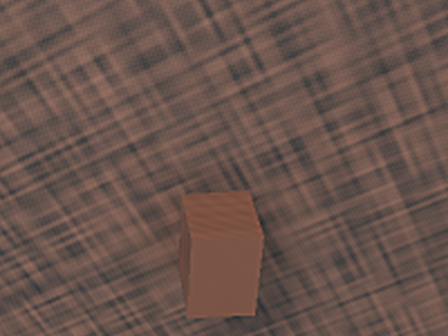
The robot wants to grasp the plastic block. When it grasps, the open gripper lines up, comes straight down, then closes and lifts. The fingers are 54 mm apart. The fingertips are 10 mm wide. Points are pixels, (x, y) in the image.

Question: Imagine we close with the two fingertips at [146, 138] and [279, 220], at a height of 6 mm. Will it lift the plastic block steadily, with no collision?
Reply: No.
